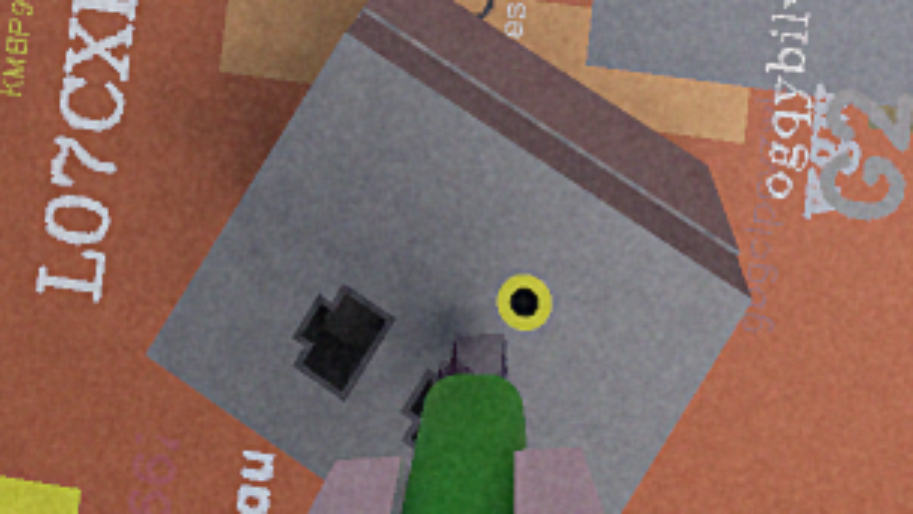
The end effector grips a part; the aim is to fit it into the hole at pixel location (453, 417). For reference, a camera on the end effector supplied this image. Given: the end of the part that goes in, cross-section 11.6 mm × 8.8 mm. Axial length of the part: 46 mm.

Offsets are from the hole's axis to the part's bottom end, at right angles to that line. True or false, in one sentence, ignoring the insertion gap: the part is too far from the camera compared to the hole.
False, it is not too far from the camera.
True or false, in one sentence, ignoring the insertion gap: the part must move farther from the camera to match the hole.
True, it must move farther from the camera.
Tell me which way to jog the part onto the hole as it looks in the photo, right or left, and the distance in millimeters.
Left, 3.2 millimeters
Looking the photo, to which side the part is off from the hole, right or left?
Right
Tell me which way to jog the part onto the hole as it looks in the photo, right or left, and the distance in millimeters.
Left, 3.2 millimeters
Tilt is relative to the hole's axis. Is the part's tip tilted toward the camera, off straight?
Yes.
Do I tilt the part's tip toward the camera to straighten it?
No.
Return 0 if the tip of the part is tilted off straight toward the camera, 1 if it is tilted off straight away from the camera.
0
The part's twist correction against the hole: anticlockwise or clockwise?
The twist correction is clockwise.
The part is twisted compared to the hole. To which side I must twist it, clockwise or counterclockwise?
Clockwise
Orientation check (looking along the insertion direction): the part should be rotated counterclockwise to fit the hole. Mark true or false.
False
